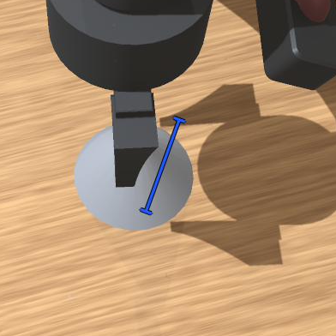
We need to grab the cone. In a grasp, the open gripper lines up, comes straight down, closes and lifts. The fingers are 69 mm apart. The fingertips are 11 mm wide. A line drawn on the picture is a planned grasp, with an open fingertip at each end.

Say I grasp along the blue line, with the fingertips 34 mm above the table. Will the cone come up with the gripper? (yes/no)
no
